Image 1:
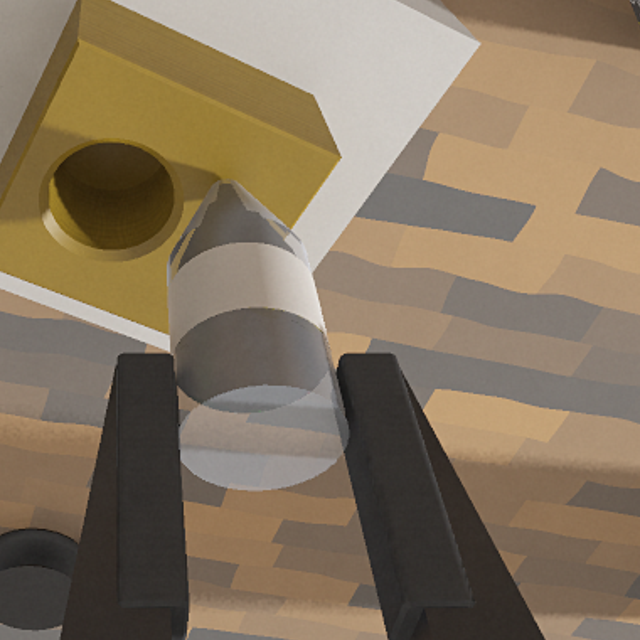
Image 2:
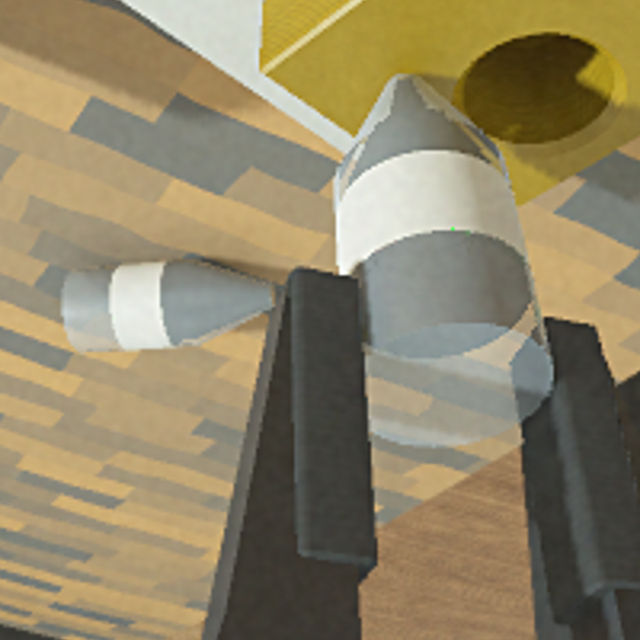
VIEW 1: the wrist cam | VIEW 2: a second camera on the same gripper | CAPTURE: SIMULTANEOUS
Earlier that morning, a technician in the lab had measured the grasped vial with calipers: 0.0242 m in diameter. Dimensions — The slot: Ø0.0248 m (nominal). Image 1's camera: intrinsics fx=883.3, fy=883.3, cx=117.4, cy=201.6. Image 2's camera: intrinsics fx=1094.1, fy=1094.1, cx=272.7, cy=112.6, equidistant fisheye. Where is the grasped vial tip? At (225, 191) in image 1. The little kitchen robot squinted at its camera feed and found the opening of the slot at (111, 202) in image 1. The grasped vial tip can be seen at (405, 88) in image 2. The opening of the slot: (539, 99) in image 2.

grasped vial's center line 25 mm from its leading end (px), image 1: (238, 283)
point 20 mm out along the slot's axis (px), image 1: (110, 262)
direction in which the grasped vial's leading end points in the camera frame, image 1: [0.01, -0.63, 0.78]
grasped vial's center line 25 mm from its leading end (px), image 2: (423, 201)
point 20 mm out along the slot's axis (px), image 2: (557, 196)
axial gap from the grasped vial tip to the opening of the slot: 1.6 mm
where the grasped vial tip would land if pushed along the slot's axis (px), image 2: (405, 81)
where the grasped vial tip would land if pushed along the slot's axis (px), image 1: (224, 187)
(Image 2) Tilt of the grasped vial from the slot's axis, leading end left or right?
left
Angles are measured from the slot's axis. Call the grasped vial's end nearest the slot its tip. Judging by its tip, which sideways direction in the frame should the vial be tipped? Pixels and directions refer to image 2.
Right
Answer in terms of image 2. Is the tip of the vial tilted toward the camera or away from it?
away
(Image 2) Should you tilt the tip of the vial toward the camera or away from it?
toward
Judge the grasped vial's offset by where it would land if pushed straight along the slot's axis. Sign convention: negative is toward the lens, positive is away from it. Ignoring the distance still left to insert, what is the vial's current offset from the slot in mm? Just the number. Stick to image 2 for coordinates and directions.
-7.8
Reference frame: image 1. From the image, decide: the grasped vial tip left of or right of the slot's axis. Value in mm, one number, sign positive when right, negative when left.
22.0
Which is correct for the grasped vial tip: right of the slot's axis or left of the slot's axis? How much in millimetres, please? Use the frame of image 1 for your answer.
22.0 mm right
